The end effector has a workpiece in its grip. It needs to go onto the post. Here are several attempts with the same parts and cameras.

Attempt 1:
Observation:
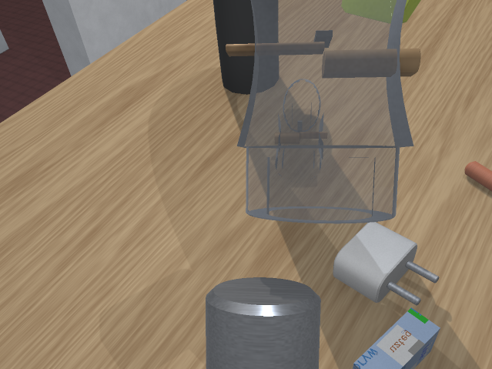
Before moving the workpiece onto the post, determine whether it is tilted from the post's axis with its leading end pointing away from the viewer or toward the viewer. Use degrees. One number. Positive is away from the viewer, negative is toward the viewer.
0

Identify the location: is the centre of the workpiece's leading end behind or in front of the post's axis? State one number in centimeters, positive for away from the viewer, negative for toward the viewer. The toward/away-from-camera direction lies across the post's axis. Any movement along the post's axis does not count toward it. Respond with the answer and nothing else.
1.5

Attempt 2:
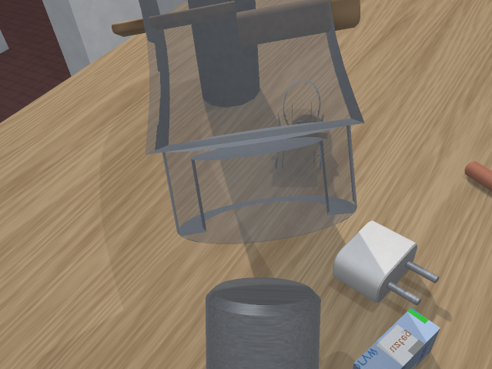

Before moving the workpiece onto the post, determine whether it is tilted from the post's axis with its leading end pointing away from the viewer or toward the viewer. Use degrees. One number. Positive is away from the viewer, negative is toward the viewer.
7

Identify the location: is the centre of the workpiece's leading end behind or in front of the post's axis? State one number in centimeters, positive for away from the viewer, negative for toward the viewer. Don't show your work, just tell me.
-0.5

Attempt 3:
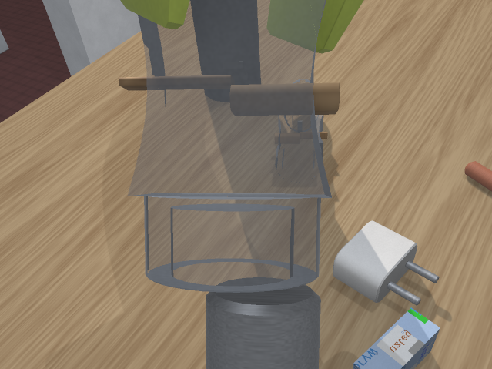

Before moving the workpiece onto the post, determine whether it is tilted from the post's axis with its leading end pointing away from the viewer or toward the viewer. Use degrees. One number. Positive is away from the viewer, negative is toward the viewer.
-3

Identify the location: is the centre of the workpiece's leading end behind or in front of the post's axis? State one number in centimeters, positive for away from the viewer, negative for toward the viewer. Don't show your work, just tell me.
-0.3

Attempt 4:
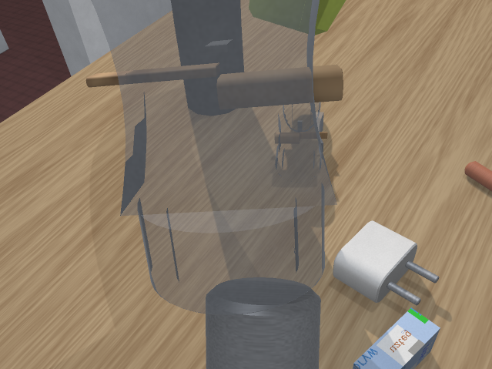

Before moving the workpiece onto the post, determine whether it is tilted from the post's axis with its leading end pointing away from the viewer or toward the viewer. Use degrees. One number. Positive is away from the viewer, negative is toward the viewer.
17

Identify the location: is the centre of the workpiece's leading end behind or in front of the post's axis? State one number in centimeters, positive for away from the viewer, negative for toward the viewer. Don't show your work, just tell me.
-0.4

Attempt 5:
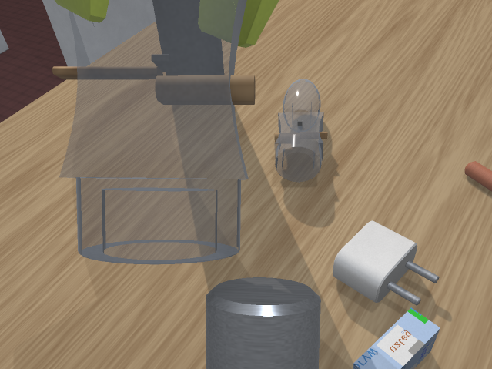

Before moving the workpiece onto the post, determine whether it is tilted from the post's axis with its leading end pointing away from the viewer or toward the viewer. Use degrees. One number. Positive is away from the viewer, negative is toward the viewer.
-2

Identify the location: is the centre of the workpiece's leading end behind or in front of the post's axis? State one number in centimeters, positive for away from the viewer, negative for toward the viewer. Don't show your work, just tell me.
0.5

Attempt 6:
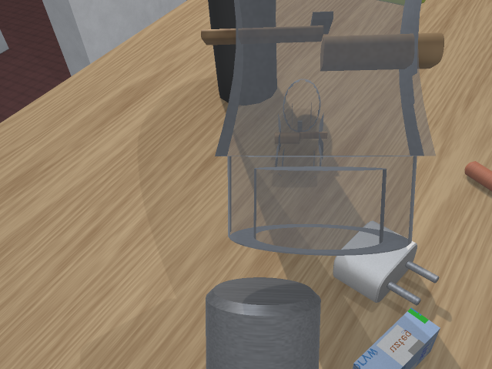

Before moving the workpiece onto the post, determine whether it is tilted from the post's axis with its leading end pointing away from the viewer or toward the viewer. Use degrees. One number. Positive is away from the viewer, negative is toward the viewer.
1

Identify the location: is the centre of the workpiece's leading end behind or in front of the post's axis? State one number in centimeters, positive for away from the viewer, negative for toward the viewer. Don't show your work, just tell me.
-0.4

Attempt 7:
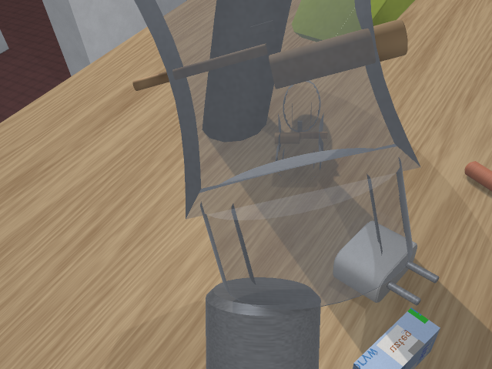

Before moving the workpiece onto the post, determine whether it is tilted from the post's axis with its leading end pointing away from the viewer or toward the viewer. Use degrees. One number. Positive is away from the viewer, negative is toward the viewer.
14

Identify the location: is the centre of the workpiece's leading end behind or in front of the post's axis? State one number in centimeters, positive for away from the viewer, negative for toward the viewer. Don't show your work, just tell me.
-0.9
